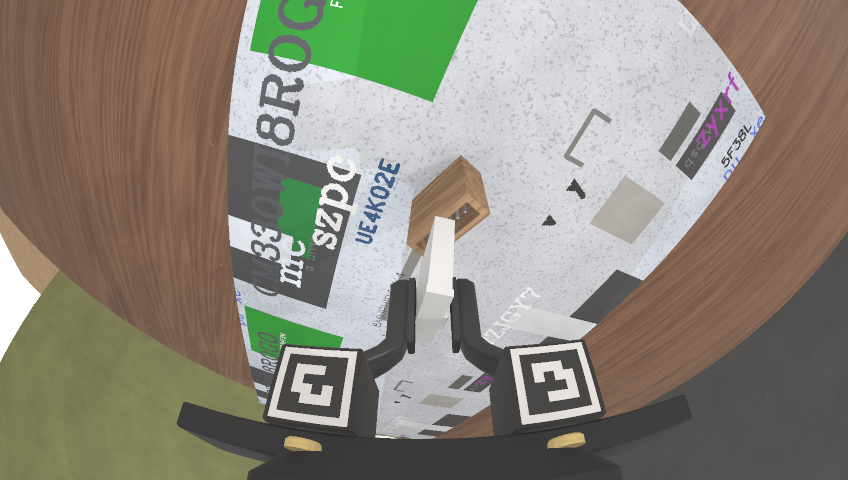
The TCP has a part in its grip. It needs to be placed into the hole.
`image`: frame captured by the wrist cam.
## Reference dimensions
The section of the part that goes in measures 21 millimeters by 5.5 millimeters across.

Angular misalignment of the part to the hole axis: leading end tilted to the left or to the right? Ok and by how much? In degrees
4° right
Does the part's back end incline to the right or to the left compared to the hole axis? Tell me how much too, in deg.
4° left
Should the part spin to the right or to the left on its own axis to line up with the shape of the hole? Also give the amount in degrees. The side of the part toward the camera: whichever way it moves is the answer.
30° right
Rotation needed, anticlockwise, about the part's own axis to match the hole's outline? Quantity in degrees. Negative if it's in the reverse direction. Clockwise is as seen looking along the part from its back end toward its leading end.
-30
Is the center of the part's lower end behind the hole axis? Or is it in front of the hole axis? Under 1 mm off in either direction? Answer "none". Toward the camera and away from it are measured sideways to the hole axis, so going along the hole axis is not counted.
behind
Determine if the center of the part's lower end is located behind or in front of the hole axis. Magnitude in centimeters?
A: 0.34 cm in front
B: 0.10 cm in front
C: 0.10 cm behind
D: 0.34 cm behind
D
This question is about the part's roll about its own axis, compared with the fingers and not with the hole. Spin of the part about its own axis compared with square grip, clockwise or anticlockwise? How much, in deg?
13° clockwise
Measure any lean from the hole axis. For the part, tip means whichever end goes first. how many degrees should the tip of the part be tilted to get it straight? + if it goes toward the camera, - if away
-4°
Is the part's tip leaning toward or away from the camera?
It's leaning toward the camera.
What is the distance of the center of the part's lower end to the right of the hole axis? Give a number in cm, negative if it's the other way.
-0.31
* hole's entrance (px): (446, 229)
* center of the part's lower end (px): (436, 244)
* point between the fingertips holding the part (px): (432, 284)
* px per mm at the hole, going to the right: 3.4
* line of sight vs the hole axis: 37°
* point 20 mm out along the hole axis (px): (448, 279)
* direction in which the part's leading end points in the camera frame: [0.10, -0.68, 0.72]
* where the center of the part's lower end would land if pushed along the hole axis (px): (436, 239)
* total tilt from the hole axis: 5°
